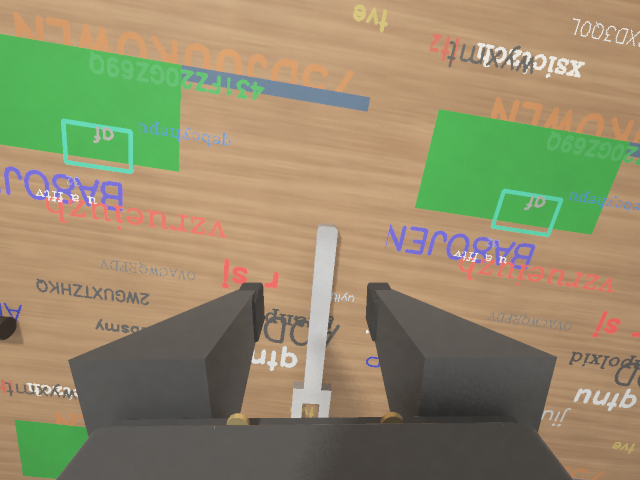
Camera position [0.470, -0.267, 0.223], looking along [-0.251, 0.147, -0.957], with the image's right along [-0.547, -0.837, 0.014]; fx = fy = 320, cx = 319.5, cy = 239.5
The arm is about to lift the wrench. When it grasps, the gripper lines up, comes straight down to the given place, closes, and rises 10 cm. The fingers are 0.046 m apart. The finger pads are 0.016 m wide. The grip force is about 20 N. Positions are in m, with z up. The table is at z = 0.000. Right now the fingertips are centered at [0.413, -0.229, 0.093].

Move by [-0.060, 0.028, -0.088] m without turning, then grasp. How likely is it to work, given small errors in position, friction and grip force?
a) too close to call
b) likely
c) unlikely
b

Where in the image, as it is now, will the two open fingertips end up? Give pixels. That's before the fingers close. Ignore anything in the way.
[297, 324] and [357, 323]

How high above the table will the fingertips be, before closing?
0.005 m

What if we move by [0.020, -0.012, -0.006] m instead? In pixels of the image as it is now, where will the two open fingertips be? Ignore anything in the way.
[261, 248] and [364, 247]
